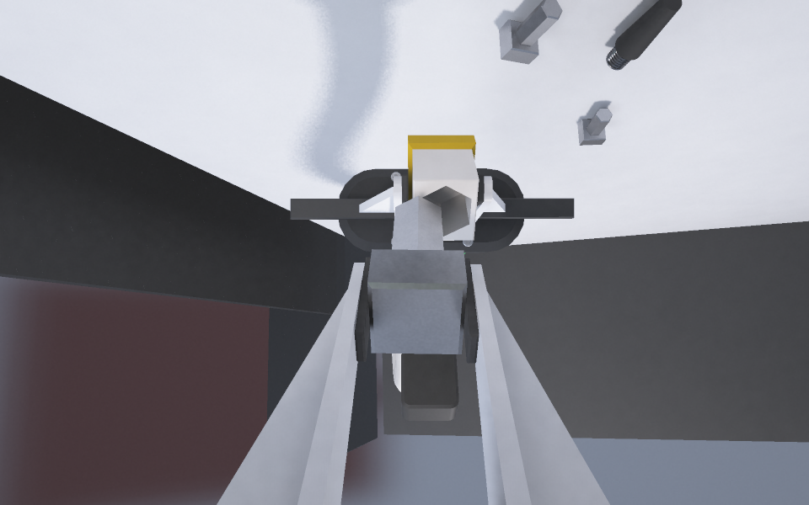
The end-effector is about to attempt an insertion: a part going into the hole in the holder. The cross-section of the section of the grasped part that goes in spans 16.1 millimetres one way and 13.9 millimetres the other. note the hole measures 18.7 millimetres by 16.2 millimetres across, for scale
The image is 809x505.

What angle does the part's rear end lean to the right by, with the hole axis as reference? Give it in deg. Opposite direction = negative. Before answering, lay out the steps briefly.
Leading end at (418, 217)
30 mm back along its center line: (417, 276)
If it were straight, that would be at (420, 277)
The difference has a component of 2.8 px to the left
At about 3.8 px/mm, that's 2.8 / 3.8 = 0.7 mm
Its rear end leans asin(0.7 / 30) = 1° that way, so its leading end points to the right
Answer: -1
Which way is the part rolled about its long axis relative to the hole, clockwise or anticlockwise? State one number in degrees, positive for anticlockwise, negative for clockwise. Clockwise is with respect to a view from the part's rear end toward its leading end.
0
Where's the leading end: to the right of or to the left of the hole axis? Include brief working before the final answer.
Leading end at (418, 217), hole at (444, 211)
Gap along the axis ≈ 3.2 mm
Pushed straight in, it lands at (417, 211)
Its miss has a component of 26.9 px to the left
Scale that way ≈ 3.18 px/mm
Offset = 26.9 / 3.18 = 8.5 mm
Answer: Left
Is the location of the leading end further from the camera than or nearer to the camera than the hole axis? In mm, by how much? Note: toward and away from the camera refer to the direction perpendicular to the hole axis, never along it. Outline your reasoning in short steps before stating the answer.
Leading end at (418, 217), hole at (444, 211)
Gap along the axis ≈ 3.2 mm
Pushed straight in, it lands at (417, 211)
Its miss has a component of 2.4 px nearer to the camera
Scale that way ≈ 2.71 px/mm
Offset = 2.4 / 2.71 = 0.9 mm
Answer: Nearer, 0.9 mm
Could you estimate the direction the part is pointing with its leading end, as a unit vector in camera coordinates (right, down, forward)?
[0.02, -0.57, 0.82]
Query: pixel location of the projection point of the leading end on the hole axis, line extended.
(445, 217)
